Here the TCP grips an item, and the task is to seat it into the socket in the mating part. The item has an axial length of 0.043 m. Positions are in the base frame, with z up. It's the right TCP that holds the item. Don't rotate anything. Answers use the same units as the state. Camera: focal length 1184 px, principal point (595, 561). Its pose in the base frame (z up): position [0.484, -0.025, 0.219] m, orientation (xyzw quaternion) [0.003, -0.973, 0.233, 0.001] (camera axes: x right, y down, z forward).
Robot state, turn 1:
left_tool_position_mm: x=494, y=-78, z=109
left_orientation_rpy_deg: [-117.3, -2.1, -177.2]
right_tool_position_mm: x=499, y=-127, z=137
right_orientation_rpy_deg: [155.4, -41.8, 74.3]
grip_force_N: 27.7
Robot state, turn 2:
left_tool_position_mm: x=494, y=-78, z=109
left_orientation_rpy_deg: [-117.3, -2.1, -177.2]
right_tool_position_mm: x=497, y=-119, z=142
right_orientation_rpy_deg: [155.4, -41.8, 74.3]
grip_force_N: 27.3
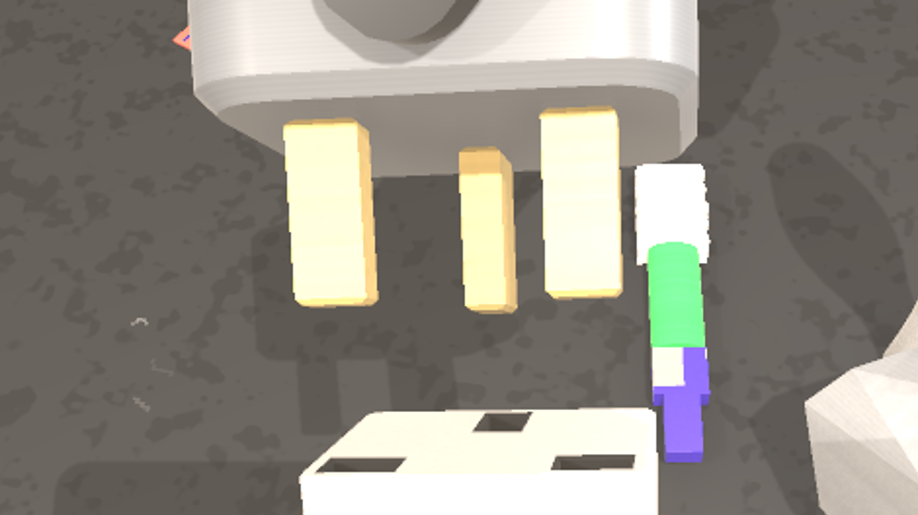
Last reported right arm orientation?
[155.4, -41.8, 74.3]
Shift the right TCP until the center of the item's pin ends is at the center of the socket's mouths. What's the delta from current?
x=-1, y=7, z=-11
